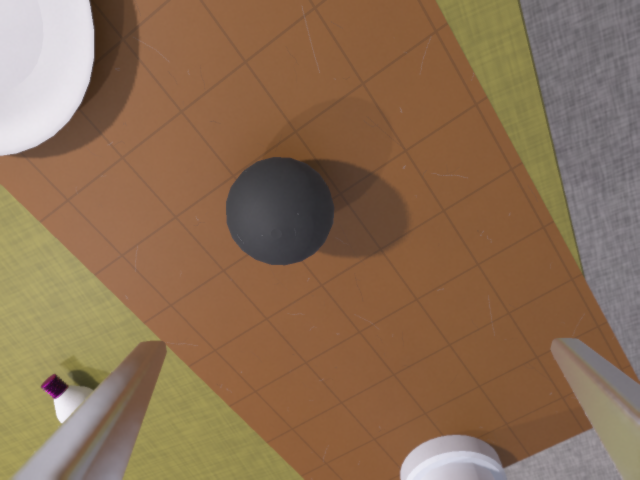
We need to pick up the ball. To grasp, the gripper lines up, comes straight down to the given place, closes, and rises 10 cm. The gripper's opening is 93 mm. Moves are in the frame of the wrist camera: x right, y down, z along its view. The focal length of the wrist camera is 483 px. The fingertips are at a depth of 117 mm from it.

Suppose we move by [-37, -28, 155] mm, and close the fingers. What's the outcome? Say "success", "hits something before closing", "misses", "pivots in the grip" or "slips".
slips

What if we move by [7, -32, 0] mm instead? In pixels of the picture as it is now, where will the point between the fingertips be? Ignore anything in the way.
[390, 214]

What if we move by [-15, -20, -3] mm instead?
[297, 265]

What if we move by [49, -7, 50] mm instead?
[488, 294]

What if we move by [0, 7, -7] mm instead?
[361, 384]

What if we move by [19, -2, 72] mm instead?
[391, 300]

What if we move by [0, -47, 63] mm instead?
[345, 181]

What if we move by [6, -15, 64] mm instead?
[360, 267]

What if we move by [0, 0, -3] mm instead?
[360, 349]
